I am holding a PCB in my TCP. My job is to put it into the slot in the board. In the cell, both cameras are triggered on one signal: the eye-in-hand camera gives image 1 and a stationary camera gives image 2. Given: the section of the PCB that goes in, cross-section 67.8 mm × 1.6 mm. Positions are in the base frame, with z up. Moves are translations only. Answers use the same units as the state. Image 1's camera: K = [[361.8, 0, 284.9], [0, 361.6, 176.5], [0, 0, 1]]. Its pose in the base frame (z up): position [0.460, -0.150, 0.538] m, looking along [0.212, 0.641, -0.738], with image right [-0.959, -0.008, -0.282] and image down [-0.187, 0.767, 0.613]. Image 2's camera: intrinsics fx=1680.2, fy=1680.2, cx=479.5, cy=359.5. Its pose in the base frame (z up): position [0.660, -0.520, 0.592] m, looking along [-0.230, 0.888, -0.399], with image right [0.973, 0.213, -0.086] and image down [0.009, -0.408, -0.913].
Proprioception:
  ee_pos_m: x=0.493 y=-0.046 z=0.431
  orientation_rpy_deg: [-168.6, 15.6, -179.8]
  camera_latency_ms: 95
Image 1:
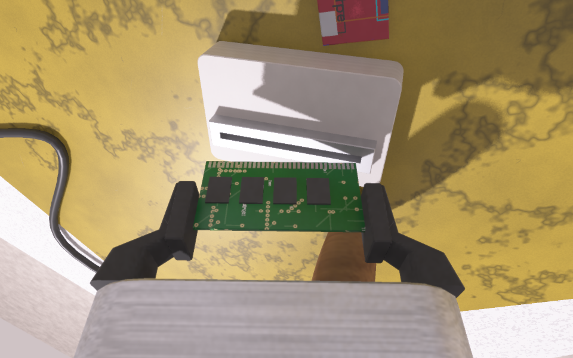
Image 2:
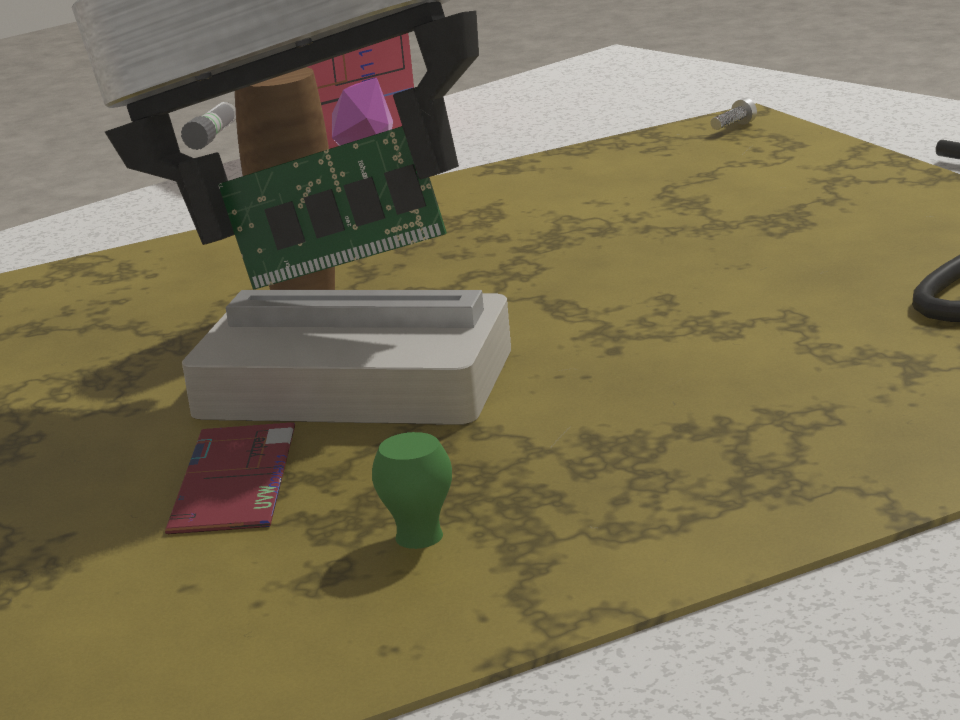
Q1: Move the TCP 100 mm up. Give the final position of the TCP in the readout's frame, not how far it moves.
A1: x=0.493 y=-0.046 z=0.531
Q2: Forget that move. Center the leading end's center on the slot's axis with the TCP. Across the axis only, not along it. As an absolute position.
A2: x=0.493 y=-0.047 z=0.431
